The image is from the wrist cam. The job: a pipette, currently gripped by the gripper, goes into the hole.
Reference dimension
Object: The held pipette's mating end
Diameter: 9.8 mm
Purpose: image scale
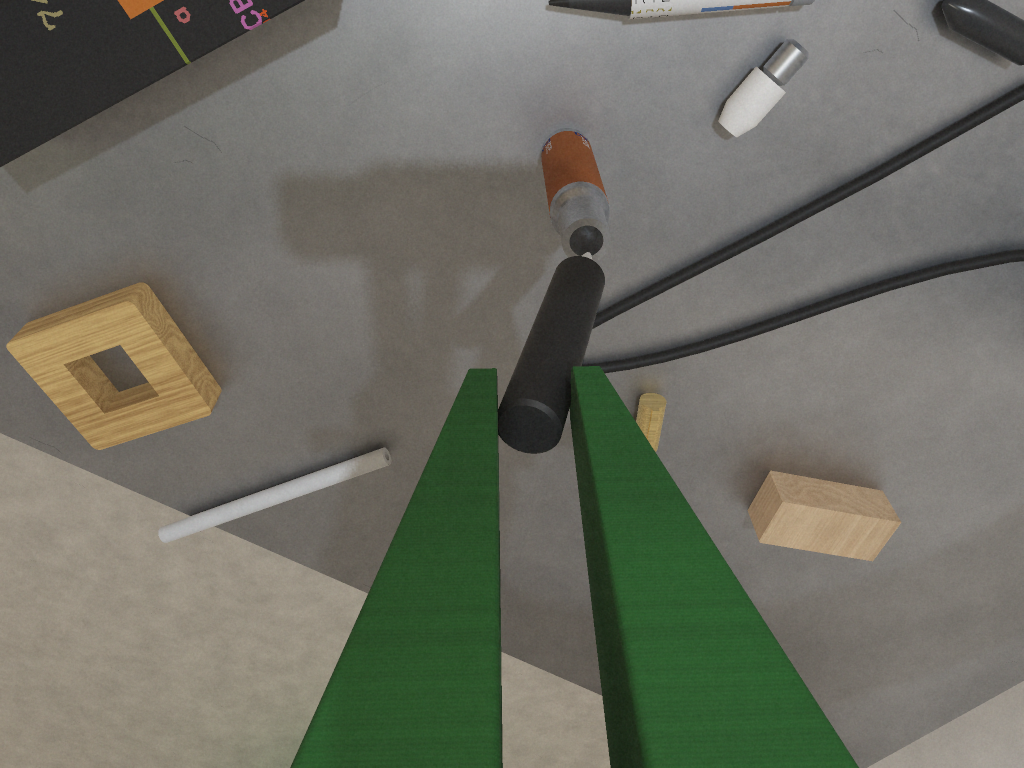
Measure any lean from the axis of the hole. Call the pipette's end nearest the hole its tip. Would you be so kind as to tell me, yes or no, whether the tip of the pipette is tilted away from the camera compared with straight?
Yes
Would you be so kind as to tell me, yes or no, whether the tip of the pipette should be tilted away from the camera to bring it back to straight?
No
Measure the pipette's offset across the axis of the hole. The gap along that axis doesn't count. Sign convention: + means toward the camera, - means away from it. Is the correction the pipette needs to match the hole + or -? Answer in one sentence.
The correction is +.
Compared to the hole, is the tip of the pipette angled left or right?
Right.
